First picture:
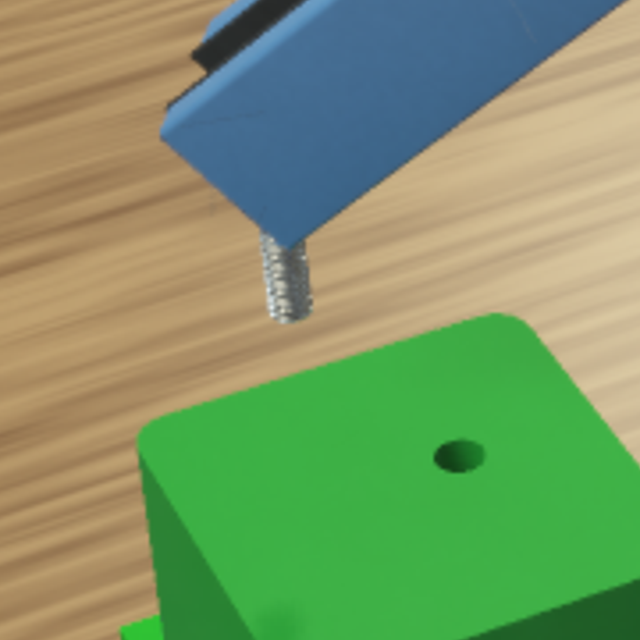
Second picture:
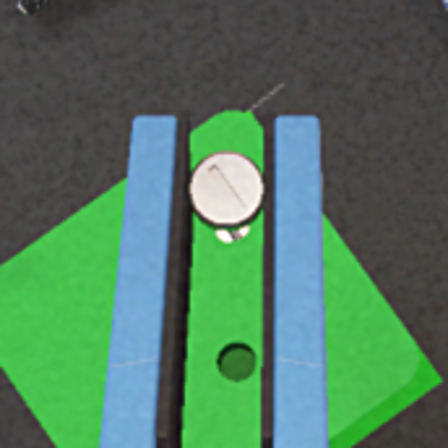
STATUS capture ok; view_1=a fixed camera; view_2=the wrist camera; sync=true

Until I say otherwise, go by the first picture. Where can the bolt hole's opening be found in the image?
[459, 456]

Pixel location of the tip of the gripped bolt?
[291, 311]

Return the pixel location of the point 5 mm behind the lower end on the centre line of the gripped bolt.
[284, 249]

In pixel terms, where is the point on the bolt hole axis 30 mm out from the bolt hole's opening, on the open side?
[430, 86]

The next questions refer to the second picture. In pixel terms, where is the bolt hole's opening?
[236, 361]

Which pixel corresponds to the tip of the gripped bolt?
[231, 224]

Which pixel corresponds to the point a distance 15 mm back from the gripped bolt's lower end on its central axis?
[227, 194]

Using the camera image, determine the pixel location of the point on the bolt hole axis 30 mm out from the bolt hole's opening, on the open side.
[226, 337]

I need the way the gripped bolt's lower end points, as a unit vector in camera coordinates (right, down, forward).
[-0.01, 0.13, 0.99]

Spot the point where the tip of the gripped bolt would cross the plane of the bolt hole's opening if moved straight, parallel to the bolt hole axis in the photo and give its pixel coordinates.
[234, 241]

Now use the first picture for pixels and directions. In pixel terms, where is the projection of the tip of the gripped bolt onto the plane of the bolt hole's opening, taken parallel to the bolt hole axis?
[305, 446]

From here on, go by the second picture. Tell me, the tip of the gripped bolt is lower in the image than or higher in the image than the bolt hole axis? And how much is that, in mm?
Higher, 10.7 mm
